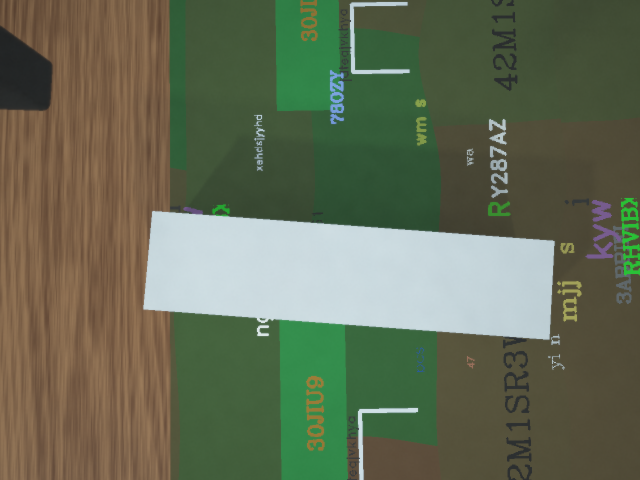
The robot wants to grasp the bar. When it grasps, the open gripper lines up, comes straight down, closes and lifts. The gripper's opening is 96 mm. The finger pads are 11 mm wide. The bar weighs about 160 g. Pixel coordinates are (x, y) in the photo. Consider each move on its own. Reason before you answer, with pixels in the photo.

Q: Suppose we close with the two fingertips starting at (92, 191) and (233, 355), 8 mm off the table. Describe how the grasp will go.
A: Way in: clear.
The fingers overlap it by 22 mm from their tips.
They meet a corner or a slope.
That's too steep for friction to hold.
Answer: It slips out as the fingers close.

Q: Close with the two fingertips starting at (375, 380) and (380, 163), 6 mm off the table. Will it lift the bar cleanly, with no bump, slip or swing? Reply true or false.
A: Way in: clear.
The fingers overlap it by 24 mm from their tips.
Width at the pads: 38 mm
Once gripped, the pads press on it head-on.
Weight: about 160 g
Center of mass: (347, 273), 15 mm horizontally from the middle of where it's gripped
The pads can hold that.
Answer: true
